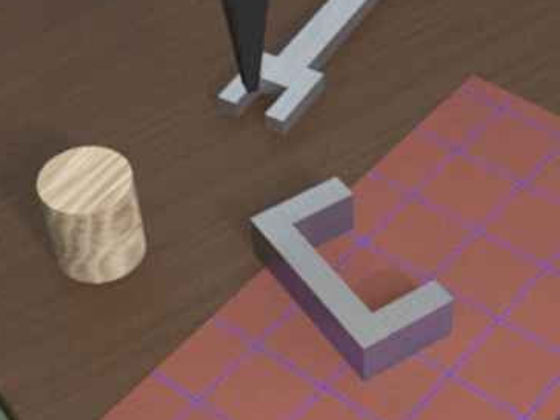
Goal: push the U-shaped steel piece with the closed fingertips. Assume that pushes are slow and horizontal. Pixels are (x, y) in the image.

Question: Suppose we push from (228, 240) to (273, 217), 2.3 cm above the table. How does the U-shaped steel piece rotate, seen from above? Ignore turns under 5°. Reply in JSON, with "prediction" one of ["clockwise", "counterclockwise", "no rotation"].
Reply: {"prediction": "clockwise"}
